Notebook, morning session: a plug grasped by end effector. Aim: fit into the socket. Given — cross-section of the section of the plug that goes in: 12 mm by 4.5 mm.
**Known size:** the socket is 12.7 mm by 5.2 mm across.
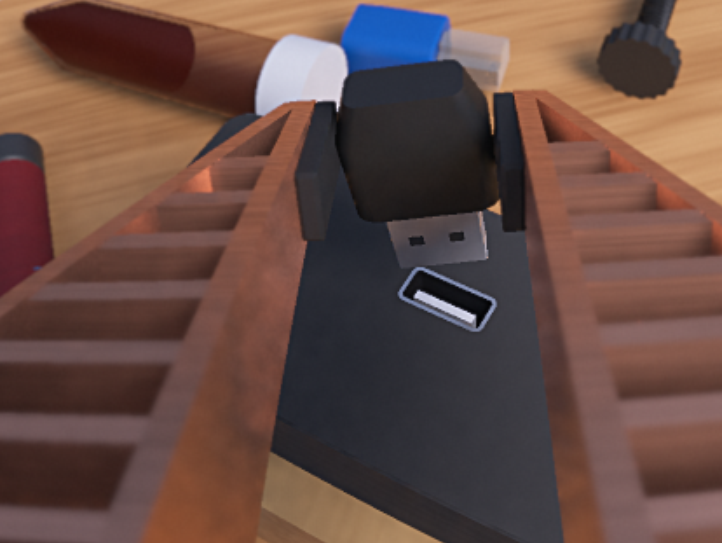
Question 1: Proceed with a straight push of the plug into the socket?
Not yet. Swing the plug's back end 6° to the right and 4° nearer to the camera, pivoting on its lower end. Twist it 30° clockwise, as seen from its back end. Then guide it straight in.
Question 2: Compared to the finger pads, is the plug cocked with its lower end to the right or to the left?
right
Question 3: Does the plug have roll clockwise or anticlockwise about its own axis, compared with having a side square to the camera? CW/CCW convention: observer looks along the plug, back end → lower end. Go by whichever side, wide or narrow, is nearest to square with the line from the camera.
clockwise
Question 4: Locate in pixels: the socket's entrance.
(447, 298)
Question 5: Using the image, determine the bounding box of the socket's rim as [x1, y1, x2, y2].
[400, 268, 494, 330]
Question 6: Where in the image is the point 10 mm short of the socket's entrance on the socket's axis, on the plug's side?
(443, 260)
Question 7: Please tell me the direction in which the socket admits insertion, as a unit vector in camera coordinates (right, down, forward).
[0.00, 0.64, 0.77]
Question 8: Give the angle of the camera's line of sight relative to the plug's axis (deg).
39
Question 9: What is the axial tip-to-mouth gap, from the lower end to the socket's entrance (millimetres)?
12
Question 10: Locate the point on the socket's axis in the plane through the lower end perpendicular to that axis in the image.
(443, 252)
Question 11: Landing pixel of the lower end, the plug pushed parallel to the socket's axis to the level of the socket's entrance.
(447, 298)
